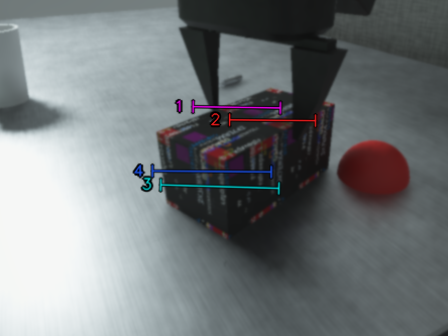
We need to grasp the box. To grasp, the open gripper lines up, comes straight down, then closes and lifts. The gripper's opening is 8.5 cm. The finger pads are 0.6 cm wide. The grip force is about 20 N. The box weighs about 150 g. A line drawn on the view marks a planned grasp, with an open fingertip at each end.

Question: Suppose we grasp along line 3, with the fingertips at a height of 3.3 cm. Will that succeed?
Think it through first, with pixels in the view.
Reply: Open fingertips: (160, 184) and (278, 188)
Way in: clear.
The fingers overlap it by 3.1 cm from their tips.
They meet a corner or a slope.
That's too steep for friction to hold.
Answer: No.
